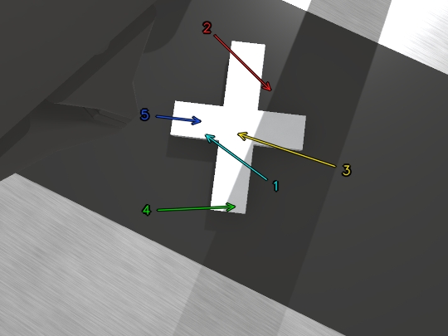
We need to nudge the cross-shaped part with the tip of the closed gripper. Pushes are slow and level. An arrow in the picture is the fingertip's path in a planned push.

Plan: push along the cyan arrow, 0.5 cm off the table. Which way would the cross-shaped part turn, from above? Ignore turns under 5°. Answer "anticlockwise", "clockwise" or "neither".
clockwise
